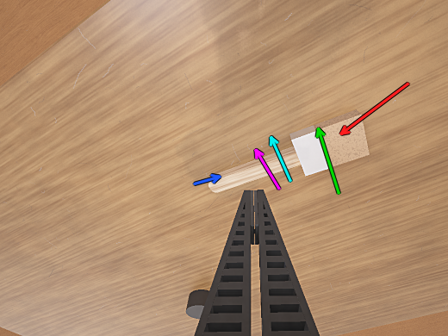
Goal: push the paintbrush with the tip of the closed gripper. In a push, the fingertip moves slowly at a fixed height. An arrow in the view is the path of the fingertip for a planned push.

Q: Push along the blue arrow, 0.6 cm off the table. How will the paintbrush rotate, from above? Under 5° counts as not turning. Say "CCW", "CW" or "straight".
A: straight
